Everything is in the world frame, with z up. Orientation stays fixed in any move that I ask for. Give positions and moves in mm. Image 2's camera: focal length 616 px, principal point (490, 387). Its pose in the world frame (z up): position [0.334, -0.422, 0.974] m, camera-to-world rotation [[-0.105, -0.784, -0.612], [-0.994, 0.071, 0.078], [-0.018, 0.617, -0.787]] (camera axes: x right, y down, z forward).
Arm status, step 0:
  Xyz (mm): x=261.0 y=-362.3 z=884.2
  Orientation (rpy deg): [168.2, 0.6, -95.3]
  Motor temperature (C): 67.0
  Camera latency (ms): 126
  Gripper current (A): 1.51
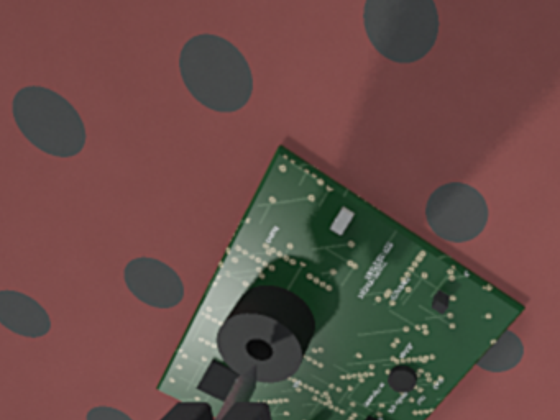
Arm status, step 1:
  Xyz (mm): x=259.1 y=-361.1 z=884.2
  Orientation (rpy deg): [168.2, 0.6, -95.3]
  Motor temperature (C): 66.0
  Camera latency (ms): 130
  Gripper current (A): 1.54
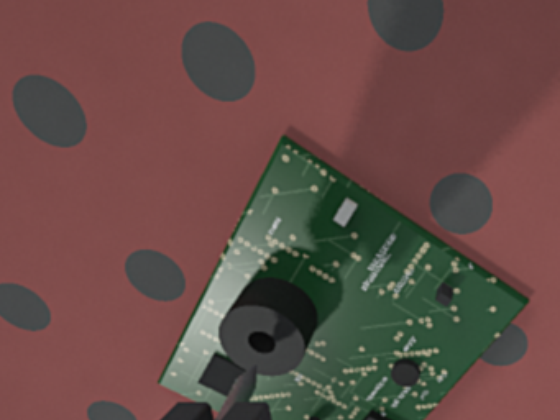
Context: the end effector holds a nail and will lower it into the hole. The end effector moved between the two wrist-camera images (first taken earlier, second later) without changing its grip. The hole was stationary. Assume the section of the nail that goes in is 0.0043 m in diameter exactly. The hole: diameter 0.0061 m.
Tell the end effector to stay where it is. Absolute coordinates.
x=259.1 y=-361.1 z=884.2
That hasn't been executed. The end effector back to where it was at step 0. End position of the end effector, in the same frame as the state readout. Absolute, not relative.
x=261.0 y=-362.3 z=884.2
